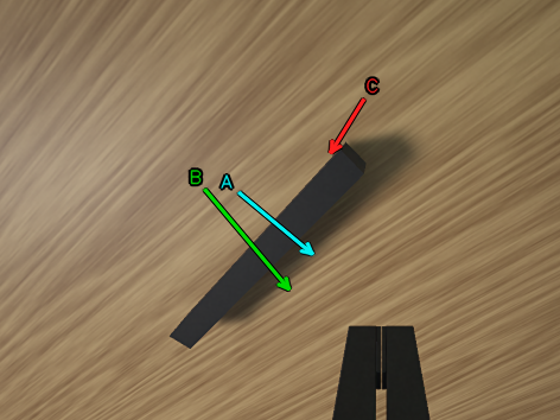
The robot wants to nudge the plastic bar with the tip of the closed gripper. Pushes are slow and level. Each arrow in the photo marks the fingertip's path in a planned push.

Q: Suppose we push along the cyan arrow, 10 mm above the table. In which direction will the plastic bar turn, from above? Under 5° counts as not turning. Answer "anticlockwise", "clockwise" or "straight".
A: clockwise
